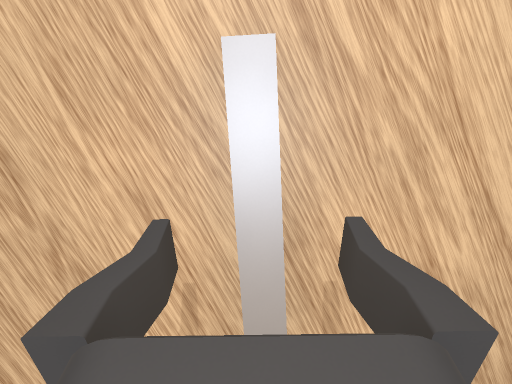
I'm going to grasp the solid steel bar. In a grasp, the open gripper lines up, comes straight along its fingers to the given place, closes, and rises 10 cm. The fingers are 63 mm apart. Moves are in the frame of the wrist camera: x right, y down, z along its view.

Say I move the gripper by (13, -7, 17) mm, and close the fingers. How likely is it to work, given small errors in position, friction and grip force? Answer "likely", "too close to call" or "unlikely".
too close to call

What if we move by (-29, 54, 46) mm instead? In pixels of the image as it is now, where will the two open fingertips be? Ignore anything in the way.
(141, 333) and (261, 332)

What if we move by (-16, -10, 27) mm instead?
(154, 213) and (291, 211)

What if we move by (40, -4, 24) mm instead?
(275, 227) and (414, 225)

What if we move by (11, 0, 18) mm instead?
(211, 239) and (356, 237)

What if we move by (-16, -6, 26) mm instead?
(154, 221) and (290, 219)

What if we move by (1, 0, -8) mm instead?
(170, 248) and (349, 246)
